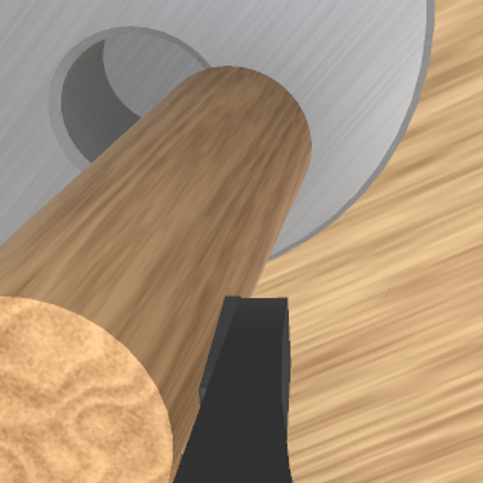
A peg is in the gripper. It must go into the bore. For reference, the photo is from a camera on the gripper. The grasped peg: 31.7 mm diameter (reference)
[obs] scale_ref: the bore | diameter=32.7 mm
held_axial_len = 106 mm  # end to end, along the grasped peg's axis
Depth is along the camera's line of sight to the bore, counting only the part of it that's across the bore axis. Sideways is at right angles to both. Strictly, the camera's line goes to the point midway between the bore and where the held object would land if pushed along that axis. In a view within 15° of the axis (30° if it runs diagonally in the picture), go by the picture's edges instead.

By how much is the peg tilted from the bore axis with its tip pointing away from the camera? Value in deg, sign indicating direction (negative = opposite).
1.7

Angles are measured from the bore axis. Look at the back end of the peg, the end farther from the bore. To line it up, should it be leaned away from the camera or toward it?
Away

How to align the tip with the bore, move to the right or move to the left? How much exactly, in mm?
left, 19 mm

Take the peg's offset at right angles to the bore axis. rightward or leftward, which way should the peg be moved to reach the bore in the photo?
leftward

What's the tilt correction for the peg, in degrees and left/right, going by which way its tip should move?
5.6° left

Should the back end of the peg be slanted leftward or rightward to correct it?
It should be slanted rightward.

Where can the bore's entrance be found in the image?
(139, 114)

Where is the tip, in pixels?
(233, 143)

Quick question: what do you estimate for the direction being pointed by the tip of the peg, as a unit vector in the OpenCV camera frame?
[0.06, -0.32, 0.94]

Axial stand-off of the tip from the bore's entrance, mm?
6 mm

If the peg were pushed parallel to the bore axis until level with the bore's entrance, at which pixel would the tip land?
(237, 133)

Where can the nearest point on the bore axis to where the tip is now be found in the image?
(132, 123)

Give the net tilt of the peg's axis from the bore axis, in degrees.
5.9°
